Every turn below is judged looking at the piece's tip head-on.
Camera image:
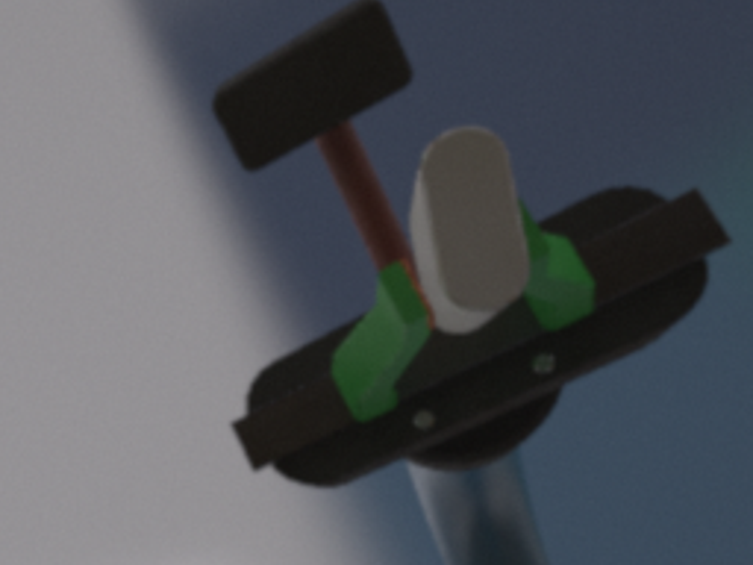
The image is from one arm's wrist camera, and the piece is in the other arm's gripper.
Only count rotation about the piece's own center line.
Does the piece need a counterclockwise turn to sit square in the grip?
yes

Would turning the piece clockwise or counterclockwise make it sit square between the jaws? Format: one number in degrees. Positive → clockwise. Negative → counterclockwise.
-16
